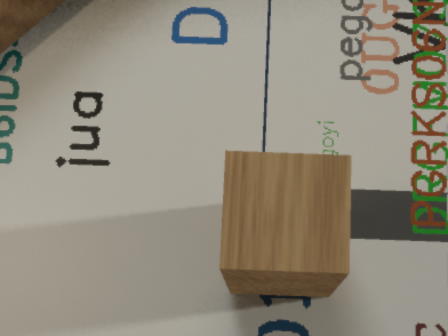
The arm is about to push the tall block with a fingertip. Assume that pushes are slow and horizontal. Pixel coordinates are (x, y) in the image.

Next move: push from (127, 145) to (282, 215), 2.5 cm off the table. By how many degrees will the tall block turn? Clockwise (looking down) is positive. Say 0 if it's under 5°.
52
